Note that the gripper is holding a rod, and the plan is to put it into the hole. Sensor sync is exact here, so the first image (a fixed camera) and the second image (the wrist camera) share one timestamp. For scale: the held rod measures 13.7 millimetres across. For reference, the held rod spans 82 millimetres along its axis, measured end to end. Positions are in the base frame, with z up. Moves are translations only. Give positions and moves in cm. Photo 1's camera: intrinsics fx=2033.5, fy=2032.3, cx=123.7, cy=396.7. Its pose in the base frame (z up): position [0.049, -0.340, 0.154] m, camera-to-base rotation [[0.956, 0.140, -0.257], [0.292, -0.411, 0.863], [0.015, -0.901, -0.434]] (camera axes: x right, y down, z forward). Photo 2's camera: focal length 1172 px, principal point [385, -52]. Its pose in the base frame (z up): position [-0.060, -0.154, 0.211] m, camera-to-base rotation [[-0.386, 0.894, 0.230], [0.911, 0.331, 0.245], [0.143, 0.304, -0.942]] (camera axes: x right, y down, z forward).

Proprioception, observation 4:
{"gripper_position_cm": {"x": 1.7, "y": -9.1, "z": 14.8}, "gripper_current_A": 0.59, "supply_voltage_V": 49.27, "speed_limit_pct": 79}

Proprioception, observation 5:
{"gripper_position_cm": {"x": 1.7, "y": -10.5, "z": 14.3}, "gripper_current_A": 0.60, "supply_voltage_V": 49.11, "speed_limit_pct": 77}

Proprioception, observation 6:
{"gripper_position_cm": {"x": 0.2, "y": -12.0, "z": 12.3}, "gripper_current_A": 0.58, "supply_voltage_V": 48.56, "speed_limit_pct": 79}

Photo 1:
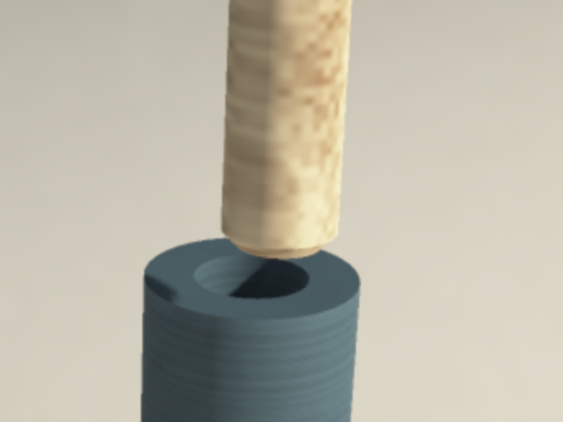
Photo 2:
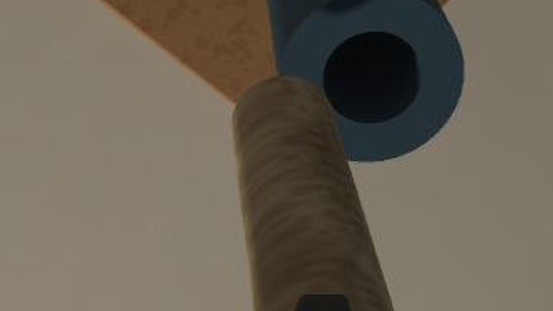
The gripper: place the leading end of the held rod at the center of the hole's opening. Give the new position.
{"x": -0.4, "y": -10.7, "z": 11.3}

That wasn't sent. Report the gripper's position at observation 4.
{"x": 1.7, "y": -9.1, "z": 14.8}
